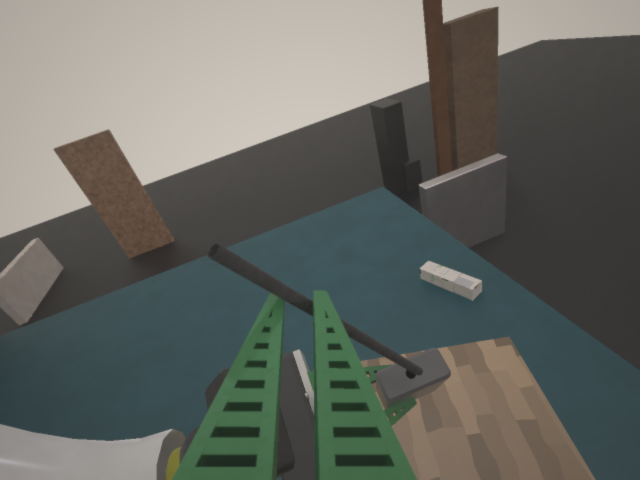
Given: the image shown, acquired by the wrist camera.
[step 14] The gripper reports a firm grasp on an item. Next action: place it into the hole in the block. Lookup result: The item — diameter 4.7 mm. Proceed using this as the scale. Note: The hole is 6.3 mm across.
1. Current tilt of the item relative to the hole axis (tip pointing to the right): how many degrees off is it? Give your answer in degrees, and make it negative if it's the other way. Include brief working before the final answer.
Tip at (418, 371)
50 mm back along its center line: (374, 345)
If it were straight, that would be at (430, 349)
The difference has a component of 54.1 px to the left
At about 2.38 px/mm, that's 54.1 / 2.38 = 22.7 mm
Its tail end leans asin(22.7 / 50) = 27° that way, so its tip points to the right
Answer: 27
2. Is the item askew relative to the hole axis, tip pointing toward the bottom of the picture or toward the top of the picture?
Down
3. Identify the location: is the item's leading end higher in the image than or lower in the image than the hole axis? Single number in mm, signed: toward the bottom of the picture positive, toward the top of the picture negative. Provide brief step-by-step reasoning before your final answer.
Tip at (418, 371), hole at (410, 373)
Gap along the axis ≈ 27.7 mm
Pushed straight in, it lands at (413, 379)
Its miss has a component of 6.0 px toward the bottom of the picture
Scale that way ≈ 1.74 px/mm
Offset = 6.0 / 1.74 = 3.4 mm
Answer: 3.4
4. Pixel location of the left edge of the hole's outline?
(405, 373)
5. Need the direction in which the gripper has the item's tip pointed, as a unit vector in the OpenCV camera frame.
[0.60, 0.47, 0.65]
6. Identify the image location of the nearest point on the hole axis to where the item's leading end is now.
(415, 364)
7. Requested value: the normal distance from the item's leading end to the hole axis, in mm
3.7
